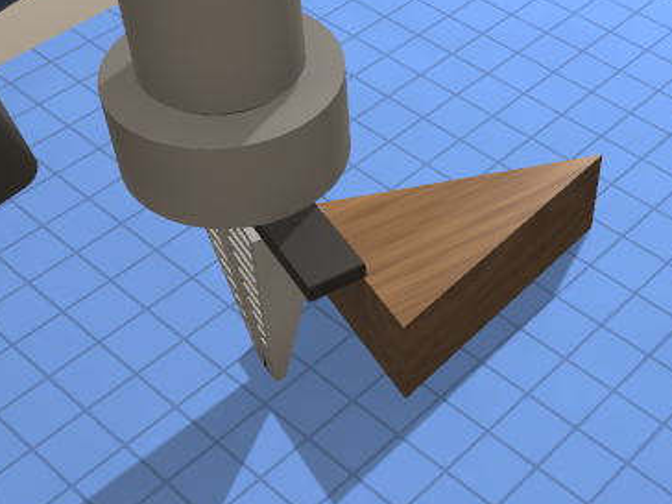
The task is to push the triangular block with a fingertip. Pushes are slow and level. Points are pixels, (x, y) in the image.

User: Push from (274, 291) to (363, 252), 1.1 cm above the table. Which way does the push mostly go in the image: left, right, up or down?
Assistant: right

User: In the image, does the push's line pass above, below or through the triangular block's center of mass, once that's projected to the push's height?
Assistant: Above it

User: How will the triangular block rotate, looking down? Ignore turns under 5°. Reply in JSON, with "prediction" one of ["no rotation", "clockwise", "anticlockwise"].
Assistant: {"prediction": "clockwise"}
